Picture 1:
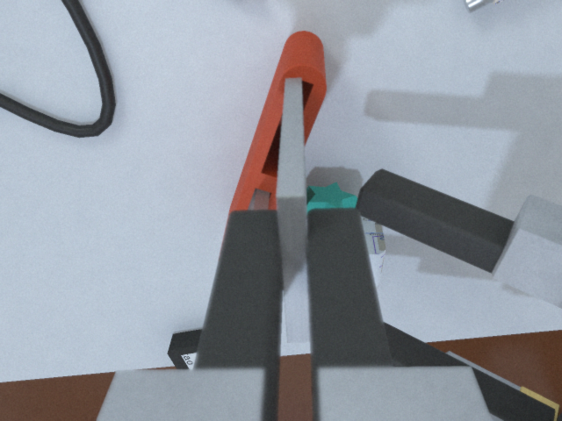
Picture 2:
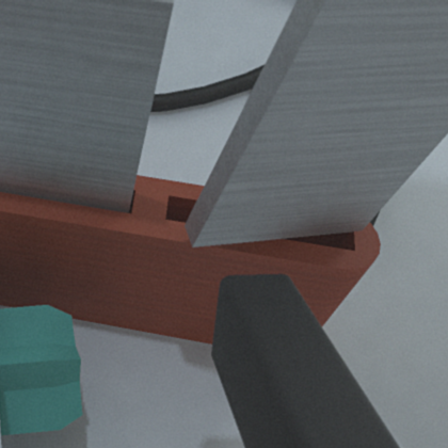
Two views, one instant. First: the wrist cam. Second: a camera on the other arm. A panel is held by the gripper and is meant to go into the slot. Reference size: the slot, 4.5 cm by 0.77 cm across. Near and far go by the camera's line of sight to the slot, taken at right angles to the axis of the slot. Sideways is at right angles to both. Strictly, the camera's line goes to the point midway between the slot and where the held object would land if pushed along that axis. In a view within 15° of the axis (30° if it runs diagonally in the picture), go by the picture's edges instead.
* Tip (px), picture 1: (296, 131)
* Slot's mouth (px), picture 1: (285, 131)
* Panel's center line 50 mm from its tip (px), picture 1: (295, 187)
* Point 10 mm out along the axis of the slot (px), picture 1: (284, 142)
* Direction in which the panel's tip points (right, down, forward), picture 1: [0.02, -0.50, 0.86]
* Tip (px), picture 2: (274, 228)
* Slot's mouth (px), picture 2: (259, 222)
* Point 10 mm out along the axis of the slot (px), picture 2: (272, 196)
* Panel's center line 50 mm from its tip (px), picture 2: (393, 57)
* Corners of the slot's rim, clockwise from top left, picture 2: (168, 195), (353, 225), (355, 251), (165, 219)
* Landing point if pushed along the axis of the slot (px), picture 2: (270, 236)
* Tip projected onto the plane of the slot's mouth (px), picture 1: (296, 128)

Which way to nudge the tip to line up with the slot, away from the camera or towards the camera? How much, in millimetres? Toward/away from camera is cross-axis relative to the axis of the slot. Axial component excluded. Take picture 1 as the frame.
Away, 1.5 mm

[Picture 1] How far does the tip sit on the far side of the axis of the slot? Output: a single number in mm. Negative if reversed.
-1.5

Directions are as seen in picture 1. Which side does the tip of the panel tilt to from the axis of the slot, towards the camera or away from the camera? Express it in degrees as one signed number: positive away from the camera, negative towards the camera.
5.4

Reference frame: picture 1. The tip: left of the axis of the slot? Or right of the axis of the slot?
Right

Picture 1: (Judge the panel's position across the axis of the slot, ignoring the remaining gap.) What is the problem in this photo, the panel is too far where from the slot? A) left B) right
B

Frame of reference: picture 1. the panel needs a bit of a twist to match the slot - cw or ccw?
cw

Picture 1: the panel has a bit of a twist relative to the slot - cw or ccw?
ccw

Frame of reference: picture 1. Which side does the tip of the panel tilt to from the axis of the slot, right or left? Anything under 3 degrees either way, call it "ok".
ok

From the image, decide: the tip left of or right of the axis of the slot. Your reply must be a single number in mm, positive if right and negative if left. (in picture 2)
3.7

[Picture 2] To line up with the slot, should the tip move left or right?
Left
